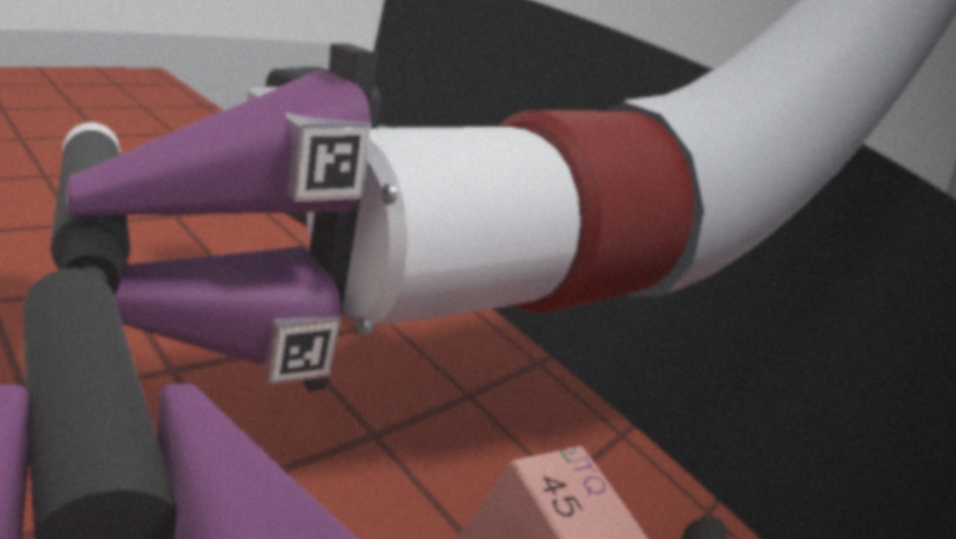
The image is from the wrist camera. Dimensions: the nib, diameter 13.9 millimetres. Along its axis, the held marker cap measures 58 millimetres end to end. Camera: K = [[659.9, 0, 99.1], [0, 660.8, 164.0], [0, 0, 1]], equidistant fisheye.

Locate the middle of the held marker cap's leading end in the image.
(69, 309)
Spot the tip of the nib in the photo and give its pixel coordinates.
(90, 305)
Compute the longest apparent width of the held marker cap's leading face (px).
94
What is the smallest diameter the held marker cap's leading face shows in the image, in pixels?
80
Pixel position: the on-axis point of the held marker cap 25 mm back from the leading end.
(82, 386)
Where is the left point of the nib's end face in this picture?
(79, 305)
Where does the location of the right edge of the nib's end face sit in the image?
(100, 305)
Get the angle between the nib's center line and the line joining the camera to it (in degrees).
31
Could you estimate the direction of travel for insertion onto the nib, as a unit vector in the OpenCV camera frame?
[-0.01, -0.32, 0.95]
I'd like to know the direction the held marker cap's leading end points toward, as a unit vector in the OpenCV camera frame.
[-0.12, -0.29, 0.95]
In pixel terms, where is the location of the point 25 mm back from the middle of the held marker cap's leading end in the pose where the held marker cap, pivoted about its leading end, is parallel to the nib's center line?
(64, 389)
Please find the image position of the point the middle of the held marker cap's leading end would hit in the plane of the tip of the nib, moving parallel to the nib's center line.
(69, 306)
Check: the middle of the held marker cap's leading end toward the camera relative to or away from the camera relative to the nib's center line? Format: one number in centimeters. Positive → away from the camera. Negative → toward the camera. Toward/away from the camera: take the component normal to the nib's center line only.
0.03
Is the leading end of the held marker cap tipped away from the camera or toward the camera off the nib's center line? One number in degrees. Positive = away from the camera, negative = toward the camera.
2
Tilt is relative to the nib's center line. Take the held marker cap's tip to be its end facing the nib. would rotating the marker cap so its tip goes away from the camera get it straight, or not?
no
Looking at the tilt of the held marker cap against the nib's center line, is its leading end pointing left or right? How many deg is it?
6 degrees left
